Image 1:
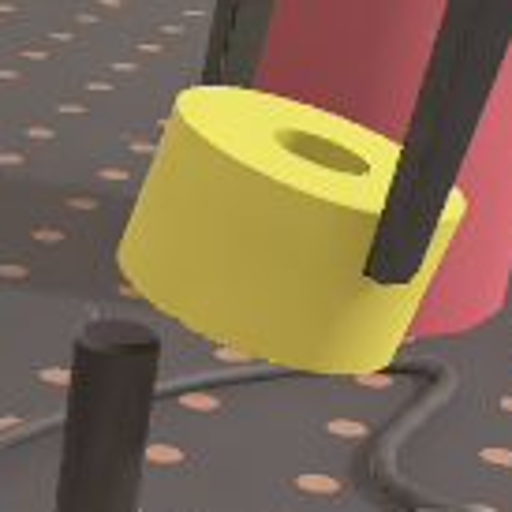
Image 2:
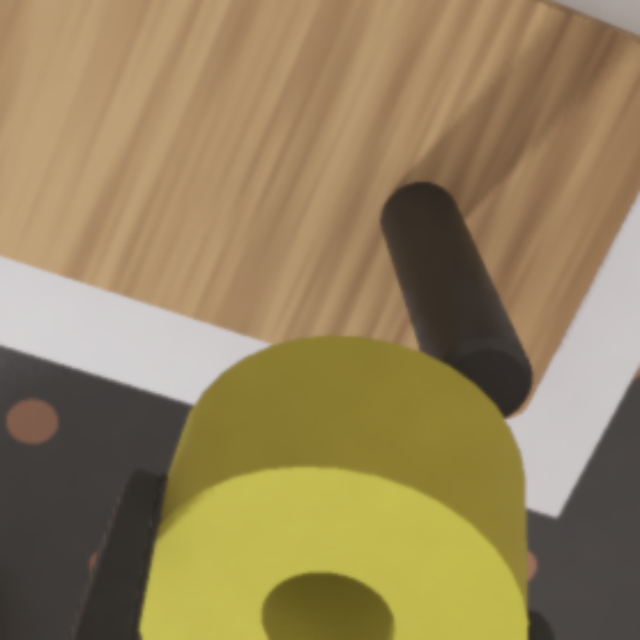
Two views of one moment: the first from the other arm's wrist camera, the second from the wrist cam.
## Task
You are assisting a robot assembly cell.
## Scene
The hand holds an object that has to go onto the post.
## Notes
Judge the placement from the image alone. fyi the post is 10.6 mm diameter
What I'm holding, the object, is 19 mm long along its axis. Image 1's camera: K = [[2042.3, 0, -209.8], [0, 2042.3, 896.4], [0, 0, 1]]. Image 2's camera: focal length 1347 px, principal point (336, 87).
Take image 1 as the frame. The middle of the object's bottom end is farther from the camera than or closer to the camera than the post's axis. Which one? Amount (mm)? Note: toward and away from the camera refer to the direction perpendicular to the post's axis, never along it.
closer, 3.3 mm
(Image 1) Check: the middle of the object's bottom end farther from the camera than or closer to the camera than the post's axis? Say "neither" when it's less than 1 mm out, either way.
closer
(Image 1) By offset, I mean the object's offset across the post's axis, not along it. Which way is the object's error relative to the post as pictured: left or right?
Right
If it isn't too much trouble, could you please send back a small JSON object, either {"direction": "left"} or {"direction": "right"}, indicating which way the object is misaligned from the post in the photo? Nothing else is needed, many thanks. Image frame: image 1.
{"direction": "right"}
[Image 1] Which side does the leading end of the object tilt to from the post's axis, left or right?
left
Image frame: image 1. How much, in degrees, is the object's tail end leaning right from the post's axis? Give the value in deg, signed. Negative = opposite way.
14
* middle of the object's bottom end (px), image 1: (254, 303)
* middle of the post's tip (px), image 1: (119, 331)
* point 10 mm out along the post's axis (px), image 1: (129, 250)
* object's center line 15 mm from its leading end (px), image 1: (307, 181)
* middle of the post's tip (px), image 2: (485, 386)
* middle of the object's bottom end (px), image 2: (350, 476)
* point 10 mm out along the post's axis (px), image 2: (506, 441)
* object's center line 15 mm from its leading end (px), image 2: (332, 591)
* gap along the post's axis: 6.2 mm
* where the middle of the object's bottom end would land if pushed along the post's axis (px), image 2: (343, 441)
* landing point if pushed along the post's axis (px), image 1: (245, 354)
